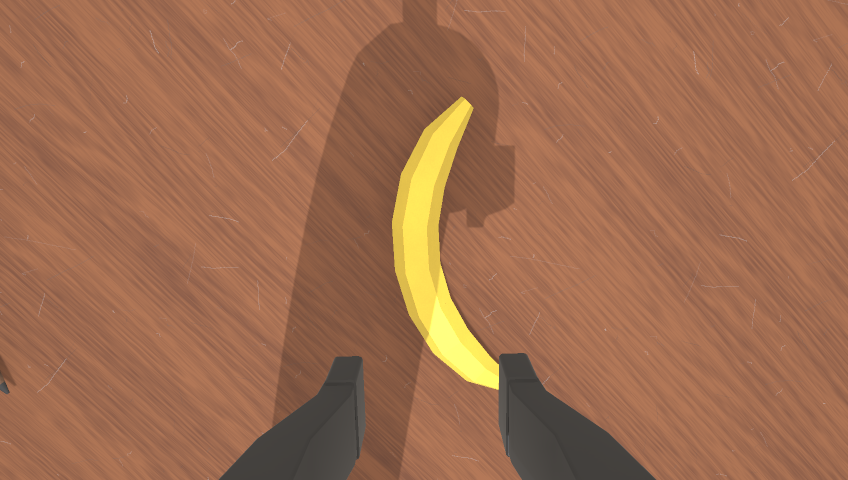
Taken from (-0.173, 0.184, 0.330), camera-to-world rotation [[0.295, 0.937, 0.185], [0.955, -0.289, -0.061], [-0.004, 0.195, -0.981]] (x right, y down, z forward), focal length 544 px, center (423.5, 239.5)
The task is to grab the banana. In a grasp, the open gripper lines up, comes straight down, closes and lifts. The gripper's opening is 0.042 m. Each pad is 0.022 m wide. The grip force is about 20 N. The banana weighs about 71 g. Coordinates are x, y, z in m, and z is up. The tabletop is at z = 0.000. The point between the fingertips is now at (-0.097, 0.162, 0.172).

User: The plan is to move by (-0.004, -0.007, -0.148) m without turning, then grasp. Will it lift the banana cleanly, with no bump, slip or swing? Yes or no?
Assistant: No
